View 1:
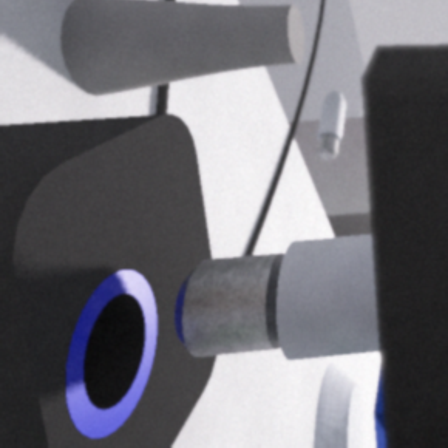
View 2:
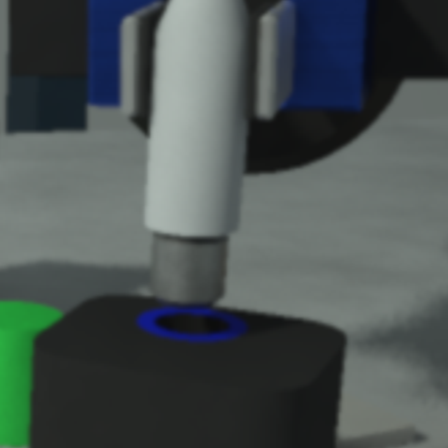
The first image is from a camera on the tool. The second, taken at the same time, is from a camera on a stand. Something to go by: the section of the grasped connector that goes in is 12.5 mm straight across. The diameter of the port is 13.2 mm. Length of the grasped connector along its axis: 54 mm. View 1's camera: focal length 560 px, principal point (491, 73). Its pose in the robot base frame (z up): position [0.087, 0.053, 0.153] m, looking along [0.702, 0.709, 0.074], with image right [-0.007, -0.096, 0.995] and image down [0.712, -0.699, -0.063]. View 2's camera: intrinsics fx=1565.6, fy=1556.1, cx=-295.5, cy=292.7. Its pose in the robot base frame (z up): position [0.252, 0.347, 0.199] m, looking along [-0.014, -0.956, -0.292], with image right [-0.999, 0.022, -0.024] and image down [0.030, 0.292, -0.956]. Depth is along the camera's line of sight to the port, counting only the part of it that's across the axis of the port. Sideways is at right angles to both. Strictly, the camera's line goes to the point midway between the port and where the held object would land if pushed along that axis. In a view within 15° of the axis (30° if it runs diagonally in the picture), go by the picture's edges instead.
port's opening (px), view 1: (117, 349)
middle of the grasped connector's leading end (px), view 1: (190, 307)
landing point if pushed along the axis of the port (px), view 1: (144, 311)
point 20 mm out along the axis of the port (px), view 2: (199, 215)
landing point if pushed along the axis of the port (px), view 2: (183, 335)
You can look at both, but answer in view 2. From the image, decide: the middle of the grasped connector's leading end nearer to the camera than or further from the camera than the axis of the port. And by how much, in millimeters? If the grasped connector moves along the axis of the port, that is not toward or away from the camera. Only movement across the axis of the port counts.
nearer, 6.8 mm
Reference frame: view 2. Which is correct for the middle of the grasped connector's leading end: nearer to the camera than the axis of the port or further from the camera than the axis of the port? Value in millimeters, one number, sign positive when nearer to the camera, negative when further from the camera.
6.8
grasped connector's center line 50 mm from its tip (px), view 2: (206, 14)
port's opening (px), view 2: (191, 323)
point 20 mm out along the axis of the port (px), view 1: (280, 333)
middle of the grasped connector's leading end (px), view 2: (186, 302)
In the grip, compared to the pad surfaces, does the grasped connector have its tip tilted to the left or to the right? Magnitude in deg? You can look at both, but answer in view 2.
left, 2°
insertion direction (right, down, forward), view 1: [-1.00, 0.06, -0.07]
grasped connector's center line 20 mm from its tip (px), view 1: (337, 294)
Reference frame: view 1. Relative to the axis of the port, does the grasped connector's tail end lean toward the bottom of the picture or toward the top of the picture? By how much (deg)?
0°
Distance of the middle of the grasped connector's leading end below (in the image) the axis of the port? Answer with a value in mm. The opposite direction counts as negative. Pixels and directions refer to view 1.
-4.2
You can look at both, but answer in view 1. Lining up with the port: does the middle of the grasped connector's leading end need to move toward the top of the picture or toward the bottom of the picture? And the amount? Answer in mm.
down, 4.2 mm
